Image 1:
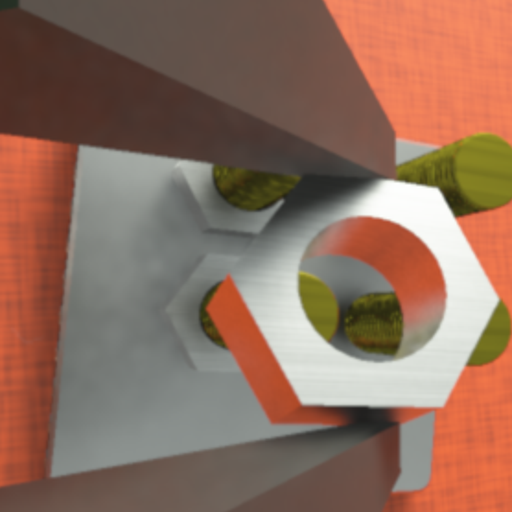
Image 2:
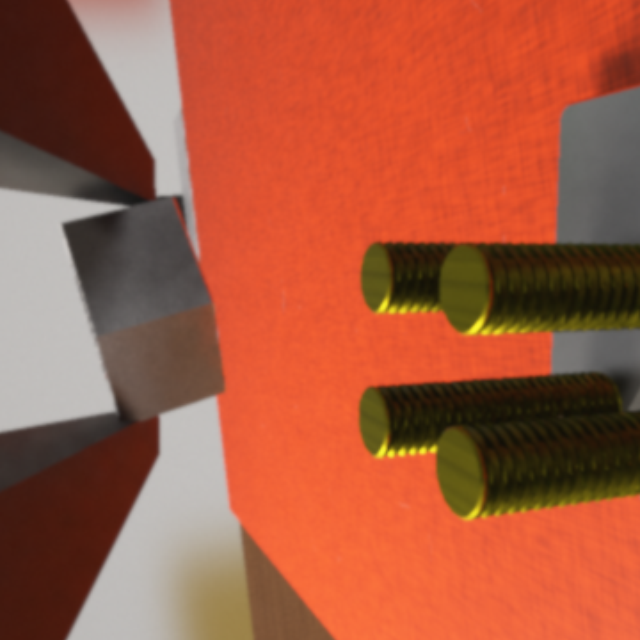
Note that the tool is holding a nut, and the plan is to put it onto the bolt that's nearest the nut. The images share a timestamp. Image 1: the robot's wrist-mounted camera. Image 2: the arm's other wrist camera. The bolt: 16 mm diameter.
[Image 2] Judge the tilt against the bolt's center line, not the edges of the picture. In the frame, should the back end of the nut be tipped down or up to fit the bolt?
up

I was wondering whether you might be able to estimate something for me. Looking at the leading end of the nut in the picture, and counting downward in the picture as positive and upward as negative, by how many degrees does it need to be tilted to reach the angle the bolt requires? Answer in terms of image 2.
+15.3°

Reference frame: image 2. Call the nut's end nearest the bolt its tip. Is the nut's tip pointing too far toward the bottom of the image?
No

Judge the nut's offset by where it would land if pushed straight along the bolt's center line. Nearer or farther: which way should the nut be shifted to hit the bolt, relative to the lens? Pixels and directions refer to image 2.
Farther
